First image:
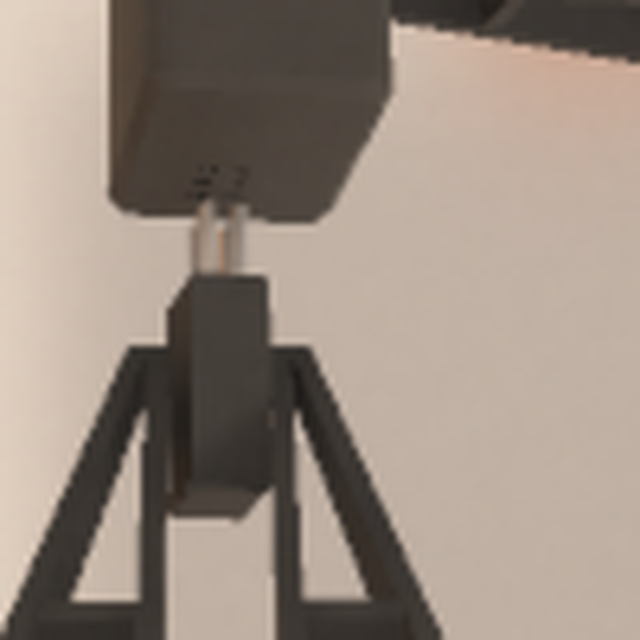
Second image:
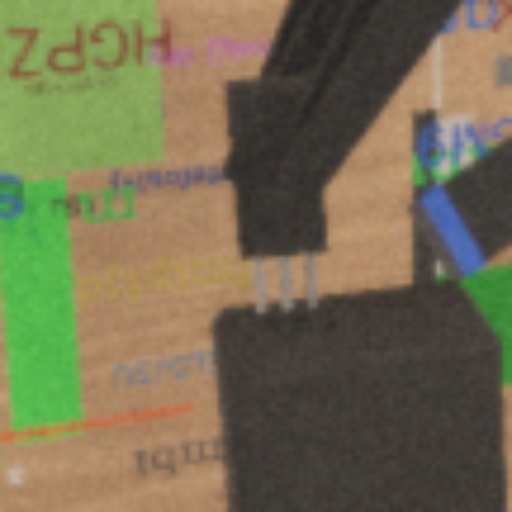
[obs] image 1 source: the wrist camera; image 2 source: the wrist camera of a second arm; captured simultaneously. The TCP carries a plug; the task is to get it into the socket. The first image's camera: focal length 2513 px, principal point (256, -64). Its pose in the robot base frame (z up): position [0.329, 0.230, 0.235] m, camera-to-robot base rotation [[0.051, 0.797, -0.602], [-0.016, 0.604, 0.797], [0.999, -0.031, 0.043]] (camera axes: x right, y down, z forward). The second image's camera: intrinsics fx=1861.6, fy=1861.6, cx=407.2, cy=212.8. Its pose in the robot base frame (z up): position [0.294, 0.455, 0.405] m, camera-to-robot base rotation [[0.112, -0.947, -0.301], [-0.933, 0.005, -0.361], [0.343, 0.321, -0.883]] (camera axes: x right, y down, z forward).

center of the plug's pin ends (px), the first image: (216, 217)
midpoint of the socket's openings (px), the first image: (219, 184)
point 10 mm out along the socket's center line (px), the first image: (220, 306)
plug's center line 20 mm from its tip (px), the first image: (218, 470)
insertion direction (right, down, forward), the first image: [-0.01, -0.88, 0.47]
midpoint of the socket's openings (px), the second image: (301, 323)
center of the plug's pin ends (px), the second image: (287, 303)
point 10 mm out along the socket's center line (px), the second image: (294, 229)
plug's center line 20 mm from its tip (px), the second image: (271, 110)
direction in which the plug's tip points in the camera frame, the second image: [0.05, 0.94, 0.32]
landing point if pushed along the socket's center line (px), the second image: (288, 325)
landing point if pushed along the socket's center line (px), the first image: (216, 190)
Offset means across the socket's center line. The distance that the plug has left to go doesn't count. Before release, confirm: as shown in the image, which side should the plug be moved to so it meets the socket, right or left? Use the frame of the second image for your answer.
Right
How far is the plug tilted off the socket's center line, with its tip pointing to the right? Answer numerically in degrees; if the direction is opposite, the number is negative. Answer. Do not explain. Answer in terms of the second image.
0
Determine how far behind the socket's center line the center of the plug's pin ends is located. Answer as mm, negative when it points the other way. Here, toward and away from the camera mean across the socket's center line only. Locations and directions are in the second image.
0
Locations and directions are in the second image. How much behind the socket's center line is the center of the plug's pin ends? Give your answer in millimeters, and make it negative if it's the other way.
0
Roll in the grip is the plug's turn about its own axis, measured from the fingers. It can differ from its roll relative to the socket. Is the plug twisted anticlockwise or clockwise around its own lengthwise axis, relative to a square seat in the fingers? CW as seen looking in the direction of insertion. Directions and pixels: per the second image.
clockwise
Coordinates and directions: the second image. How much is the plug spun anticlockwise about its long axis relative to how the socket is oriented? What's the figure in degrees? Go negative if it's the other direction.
-5
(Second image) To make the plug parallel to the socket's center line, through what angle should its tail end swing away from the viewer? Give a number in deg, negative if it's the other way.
0
